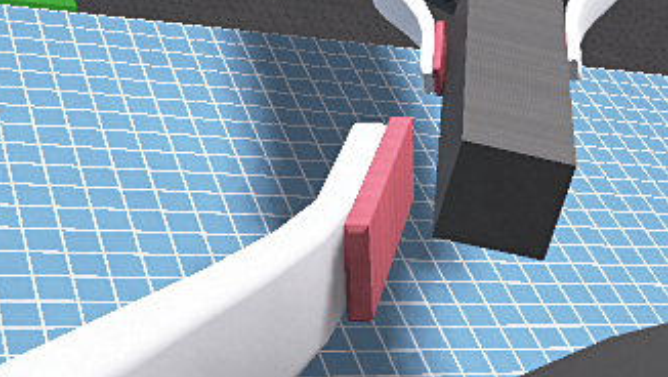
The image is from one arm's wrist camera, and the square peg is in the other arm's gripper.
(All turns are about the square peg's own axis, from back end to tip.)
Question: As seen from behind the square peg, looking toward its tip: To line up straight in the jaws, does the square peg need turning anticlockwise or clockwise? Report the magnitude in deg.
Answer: Clockwise, 21°

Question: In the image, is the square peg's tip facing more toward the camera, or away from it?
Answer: Toward

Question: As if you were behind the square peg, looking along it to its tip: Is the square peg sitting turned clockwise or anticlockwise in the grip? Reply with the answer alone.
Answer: Anticlockwise

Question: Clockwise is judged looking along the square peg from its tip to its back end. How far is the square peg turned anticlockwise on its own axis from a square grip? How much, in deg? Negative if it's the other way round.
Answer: -21

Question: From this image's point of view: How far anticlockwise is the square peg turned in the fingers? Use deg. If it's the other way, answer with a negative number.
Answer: -21
